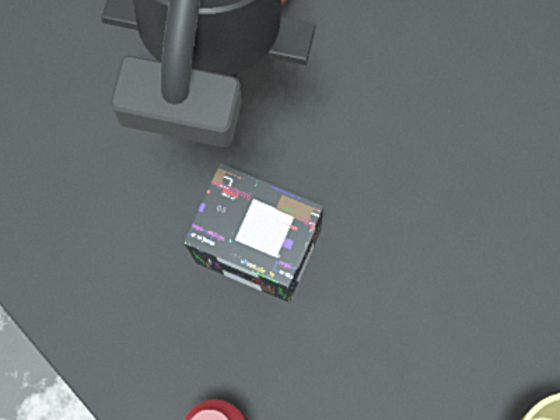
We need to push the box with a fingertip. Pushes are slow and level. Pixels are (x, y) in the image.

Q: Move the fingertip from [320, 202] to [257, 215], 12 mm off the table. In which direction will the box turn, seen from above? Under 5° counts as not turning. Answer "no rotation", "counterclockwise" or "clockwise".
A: counterclockwise
